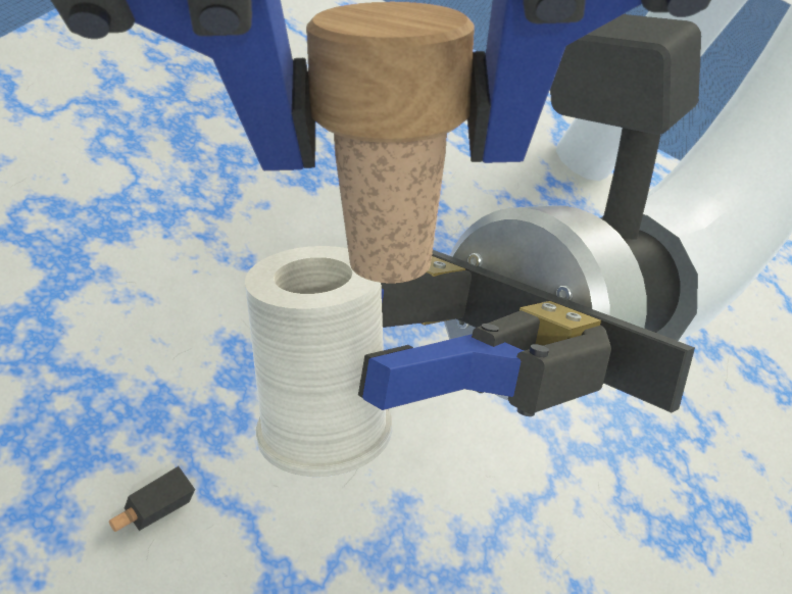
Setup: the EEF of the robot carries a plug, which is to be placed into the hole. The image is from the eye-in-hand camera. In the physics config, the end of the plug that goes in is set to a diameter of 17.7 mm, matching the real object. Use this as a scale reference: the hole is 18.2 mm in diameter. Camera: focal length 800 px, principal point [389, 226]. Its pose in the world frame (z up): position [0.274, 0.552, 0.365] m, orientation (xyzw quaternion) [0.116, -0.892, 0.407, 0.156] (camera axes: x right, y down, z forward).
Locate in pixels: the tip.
[390, 262]
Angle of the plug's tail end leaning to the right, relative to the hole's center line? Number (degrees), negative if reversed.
+1
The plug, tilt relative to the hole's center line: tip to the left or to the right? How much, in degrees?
1° left
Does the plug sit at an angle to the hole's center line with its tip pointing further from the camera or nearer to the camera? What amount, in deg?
4° further
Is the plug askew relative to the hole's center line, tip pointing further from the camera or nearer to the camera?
Further
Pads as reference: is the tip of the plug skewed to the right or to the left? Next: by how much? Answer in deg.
2° left
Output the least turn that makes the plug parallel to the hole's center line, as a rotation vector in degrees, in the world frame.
[3, 2, -1]
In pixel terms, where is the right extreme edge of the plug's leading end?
[430, 260]
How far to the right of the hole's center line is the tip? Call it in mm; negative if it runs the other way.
+15.3
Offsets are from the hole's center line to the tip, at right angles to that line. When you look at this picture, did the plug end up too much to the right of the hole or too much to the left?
right
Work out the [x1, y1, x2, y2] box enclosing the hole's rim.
[273, 257, 352, 293]
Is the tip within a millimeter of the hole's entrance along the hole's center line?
No
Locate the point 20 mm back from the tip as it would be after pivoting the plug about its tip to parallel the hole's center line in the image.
[386, 151]
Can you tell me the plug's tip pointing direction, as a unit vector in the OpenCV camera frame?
[0.00, 0.89, 0.46]
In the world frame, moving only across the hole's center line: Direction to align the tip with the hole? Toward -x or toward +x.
+x
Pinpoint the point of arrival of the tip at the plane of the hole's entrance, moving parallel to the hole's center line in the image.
[393, 375]
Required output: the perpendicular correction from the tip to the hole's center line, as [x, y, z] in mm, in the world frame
[15.6, -37.7, -19.1]
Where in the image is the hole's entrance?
[313, 274]
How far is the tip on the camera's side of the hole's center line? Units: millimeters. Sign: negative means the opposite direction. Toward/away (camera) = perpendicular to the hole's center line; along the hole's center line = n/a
+42.3
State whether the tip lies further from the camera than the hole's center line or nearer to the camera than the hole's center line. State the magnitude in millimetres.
42.3 mm nearer
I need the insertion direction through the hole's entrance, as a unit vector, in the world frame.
[-0.41, 0.27, -0.87]
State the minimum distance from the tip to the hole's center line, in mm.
45.0
